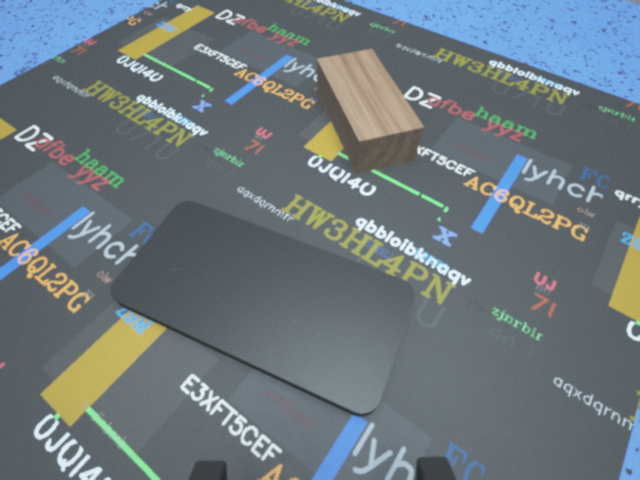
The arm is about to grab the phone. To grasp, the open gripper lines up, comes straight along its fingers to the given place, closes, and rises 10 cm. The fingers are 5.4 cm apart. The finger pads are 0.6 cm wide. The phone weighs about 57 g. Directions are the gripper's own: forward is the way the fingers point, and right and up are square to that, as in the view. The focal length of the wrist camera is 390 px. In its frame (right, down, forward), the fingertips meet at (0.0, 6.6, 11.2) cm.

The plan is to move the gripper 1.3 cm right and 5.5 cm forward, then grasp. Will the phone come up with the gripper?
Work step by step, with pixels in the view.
Open fingertips: (286, 371) and (413, 369)
Their height above the table: 0.7 cm
Way in: a finger hits the phone at (284, 379).
Answer: No

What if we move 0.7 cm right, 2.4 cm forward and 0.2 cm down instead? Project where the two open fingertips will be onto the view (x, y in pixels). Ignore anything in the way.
(262, 421) and (418, 419)

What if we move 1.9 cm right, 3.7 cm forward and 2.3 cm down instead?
(299, 447) and (437, 445)

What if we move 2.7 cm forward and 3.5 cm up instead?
(239, 320) and (399, 318)

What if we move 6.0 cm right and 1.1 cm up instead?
(438, 436) and (629, 433)

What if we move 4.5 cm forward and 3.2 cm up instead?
(248, 308) and (389, 306)
